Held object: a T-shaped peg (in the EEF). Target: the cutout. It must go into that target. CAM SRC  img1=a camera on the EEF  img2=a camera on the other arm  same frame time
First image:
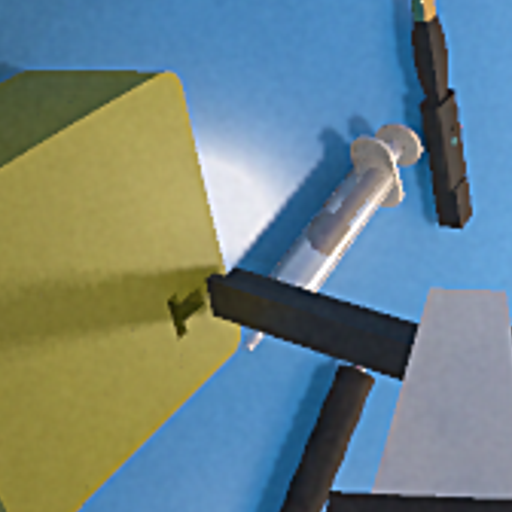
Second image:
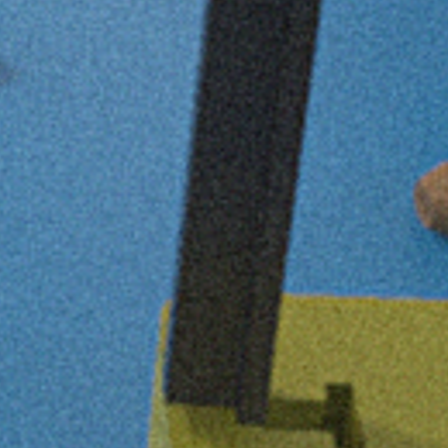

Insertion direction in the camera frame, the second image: [-0.06, 0.89, 0.45]
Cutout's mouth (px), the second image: (309, 415)
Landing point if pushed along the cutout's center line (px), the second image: (209, 409)
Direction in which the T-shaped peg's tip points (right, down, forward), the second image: [-0.08, 0.93, 0.35]
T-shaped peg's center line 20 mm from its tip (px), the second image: (237, 187)
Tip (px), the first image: (222, 285)
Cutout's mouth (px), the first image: (187, 307)
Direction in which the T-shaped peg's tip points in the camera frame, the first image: [-0.89, -0.27, 0.36]
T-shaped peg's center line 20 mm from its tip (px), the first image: (310, 314)

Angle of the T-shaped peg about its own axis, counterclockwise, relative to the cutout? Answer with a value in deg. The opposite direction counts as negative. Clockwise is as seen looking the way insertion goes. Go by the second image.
0.0
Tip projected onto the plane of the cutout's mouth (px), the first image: (215, 284)

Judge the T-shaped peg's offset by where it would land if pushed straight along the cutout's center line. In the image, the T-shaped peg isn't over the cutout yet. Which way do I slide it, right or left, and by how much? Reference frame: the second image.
Right, 8.5 mm
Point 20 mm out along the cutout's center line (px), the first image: (275, 327)
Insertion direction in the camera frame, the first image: [-0.90, -0.18, 0.40]
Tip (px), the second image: (211, 394)
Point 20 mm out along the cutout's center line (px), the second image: (337, 225)

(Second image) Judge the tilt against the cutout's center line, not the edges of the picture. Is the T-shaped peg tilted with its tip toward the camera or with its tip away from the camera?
It's tilted 6.1° with its tip toward the camera.
